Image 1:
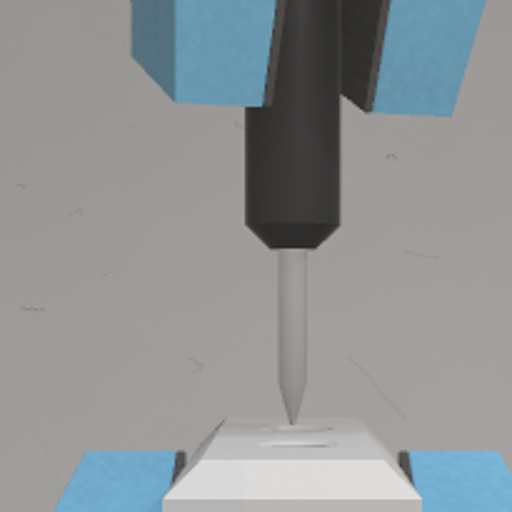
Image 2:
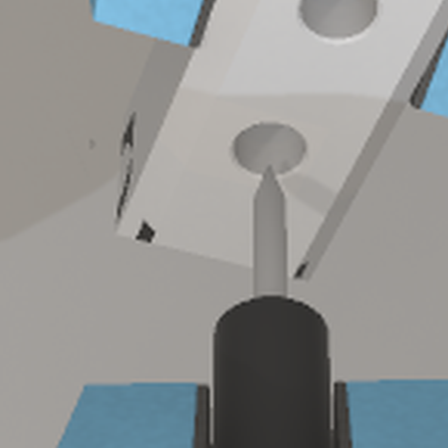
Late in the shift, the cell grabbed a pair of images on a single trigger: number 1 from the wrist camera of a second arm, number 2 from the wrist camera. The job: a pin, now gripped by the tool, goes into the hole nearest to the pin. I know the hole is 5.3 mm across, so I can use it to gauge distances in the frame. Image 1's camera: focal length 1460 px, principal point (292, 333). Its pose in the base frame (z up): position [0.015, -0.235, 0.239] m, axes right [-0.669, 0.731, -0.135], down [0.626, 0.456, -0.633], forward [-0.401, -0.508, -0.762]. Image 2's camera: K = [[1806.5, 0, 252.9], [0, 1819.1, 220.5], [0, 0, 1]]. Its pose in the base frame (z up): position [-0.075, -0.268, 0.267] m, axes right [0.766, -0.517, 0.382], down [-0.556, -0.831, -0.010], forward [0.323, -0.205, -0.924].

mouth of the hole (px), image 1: (297, 428)
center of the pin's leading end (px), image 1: (292, 425)
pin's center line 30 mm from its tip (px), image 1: (293, 62)
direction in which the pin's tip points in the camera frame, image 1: [0.00, 1.00, 0.02]
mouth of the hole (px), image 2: (269, 152)
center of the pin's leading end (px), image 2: (269, 167)
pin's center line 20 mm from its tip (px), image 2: (271, 374)
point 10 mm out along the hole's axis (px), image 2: (271, 250)
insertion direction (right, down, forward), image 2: [0.00, -0.71, 0.70]
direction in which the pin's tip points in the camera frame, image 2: [0.00, -0.71, 0.71]
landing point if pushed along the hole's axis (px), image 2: (269, 165)
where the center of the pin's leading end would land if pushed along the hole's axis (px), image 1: (292, 427)
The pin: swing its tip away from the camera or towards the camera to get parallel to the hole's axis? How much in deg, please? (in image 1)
0°
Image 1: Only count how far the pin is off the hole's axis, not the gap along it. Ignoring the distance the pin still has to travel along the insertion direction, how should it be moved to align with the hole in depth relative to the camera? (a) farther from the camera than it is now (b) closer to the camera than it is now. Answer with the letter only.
b
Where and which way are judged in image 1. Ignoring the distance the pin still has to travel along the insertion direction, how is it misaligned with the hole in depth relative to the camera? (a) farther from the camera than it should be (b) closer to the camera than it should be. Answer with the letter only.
a
